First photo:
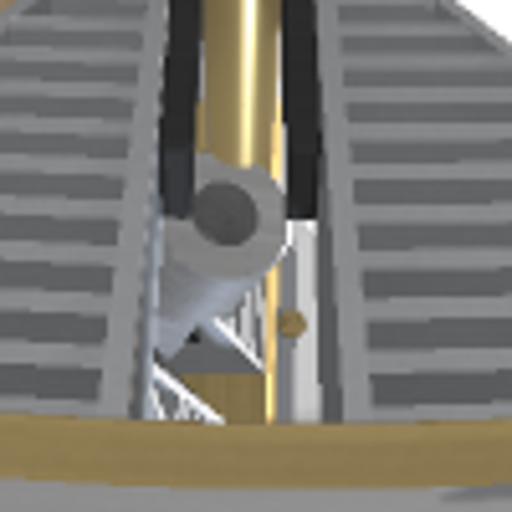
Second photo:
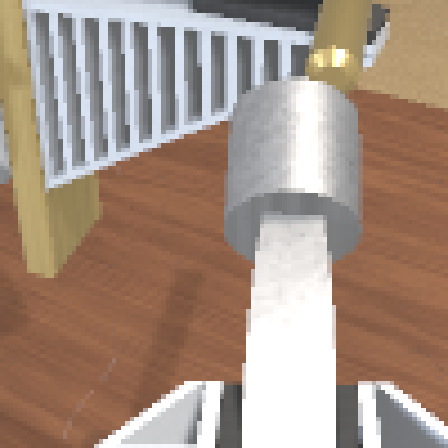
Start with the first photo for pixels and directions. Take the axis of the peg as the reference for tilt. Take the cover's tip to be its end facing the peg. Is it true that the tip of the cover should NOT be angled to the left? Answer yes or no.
no
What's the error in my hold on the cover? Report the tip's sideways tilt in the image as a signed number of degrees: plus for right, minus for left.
16°
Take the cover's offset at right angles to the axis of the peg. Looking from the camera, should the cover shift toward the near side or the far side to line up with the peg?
Far side
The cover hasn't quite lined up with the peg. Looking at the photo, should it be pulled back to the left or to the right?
It should be pulled back to the right.
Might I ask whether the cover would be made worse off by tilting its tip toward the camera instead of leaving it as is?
Yes
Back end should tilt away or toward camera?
toward
